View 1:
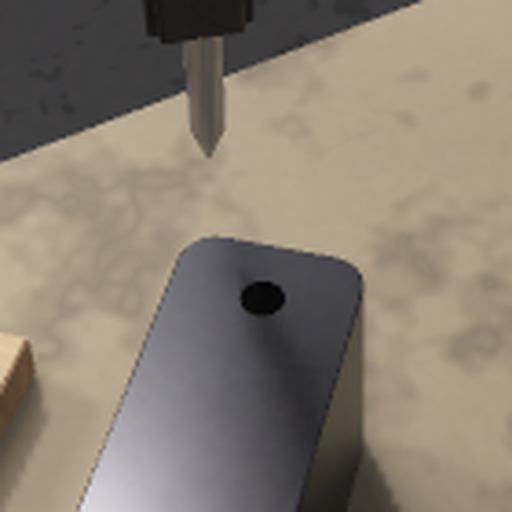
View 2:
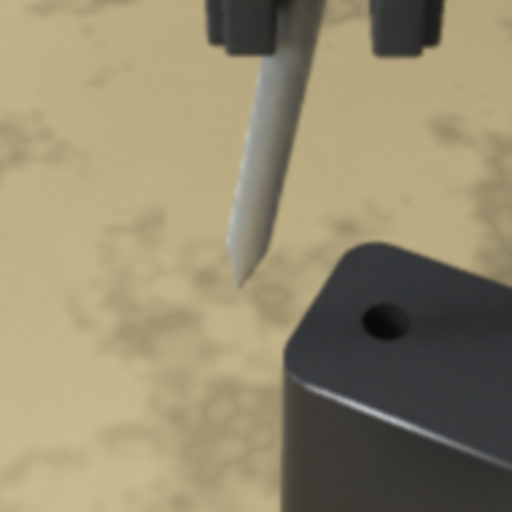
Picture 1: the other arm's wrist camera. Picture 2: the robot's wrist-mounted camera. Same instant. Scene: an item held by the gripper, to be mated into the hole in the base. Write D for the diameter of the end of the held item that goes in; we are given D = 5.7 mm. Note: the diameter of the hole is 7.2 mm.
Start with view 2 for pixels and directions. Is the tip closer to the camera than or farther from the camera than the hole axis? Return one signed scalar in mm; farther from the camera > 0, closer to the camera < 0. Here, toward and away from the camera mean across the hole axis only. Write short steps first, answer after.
View 2: tip at (238, 286), hole at (386, 322)
View 1: tip at (208, 157), hole at (262, 298)
Let g be the gap along the axis, d the offset away from view 2's camera, and s the offset to the right in view 2
s ≈ -20.8 mm
In view 2 it looks 2.5 mm out along the axis: 0.65 g + 0.76 d + 0.07 s = 2.5
In view 1 it looks -7.2 mm across the axis (right is positive): 1.0 d + 0.09 s = -7.2
Solving: g = 12.3 mm, d = -5.3 mm
Answer: -5.3
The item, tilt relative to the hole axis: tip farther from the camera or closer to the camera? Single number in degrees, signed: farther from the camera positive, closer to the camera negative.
-1
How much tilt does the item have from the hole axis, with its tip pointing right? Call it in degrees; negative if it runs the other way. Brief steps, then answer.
Tip at (238, 286)
30 mm back along its center line: (275, 117)
If it were straight, that would be at (234, 115)
The difference has a component of 40.1 px right
At about 8.5 px/mm, that's 40.1 / 8.5 = 4.7 mm
Its tail end leans asin(4.7 / 30) = 9° that way, so its tip points left
Answer: -9
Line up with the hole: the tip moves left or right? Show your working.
Tip at (238, 286), hole at (386, 322)
Gap along the axis ≈ 12.1 mm
Pushed straight in, it lands at (240, 343)
Its miss has a component of 144.8 px left
Scale that way ≈ 6.96 px/mm
Offset = 144.8 / 6.96 = 20.8 mm
Answer: right
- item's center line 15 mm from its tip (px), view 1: (206, 101)
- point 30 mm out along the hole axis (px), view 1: (254, 168)
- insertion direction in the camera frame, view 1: [0.04, 0.71, 0.70]
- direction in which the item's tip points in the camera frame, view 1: [0.01, 0.60, 0.80]
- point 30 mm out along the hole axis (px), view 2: (403, 168)
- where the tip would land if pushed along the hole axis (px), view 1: (213, 207)
